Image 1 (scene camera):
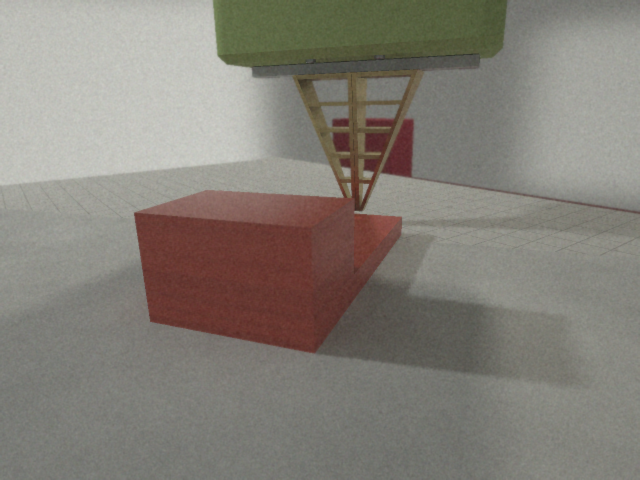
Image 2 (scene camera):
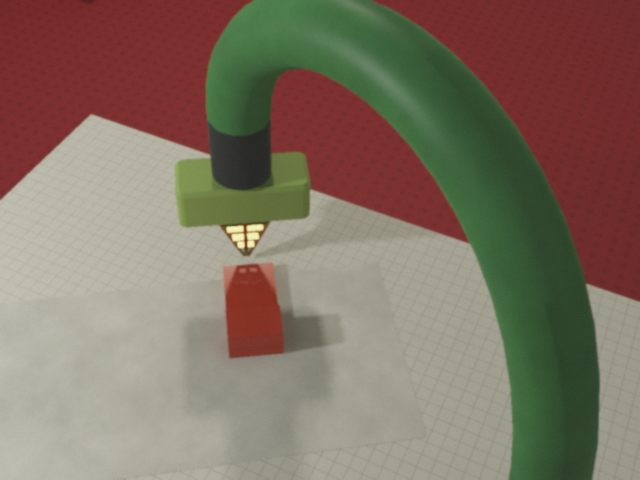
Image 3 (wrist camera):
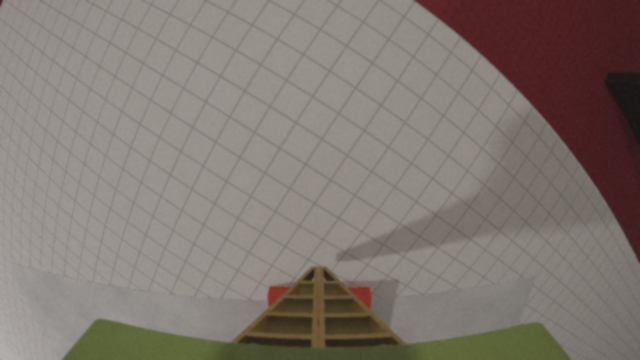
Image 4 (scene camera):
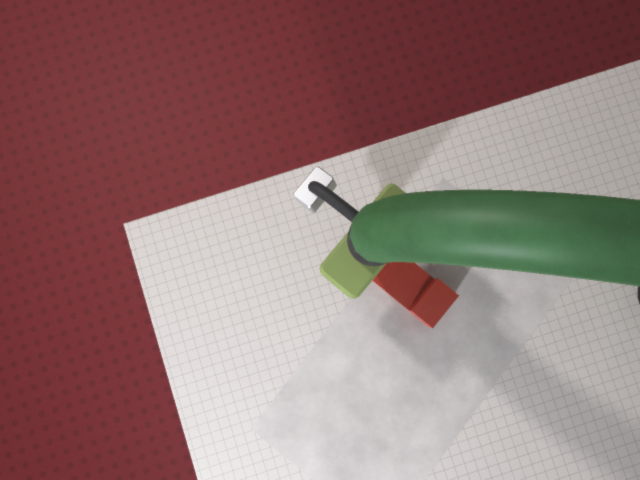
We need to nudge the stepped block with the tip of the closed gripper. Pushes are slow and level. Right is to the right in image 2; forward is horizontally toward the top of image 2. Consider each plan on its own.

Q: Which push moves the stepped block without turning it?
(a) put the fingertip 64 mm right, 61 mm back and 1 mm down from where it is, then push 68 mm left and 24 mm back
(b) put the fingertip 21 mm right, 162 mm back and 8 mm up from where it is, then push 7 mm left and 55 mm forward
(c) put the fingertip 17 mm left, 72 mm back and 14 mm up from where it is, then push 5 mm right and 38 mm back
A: (b)

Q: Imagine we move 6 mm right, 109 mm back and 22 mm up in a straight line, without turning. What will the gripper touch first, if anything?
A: The stepped block

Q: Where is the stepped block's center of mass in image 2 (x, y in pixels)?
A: (253, 317)

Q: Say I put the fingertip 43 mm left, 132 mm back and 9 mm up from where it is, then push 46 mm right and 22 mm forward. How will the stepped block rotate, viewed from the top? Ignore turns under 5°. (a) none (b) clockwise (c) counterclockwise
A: c

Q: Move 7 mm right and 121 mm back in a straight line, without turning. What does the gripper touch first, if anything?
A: The stepped block

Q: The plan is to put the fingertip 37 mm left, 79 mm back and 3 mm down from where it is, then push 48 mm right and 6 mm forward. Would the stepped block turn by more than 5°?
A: Yes

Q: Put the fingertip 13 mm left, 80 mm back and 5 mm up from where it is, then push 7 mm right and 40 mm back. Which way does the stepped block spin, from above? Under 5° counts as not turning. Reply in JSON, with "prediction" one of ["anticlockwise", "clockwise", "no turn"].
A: {"prediction": "anticlockwise"}

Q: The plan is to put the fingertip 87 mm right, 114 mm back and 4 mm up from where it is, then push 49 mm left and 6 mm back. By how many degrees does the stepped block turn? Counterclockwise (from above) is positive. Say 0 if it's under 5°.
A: -13
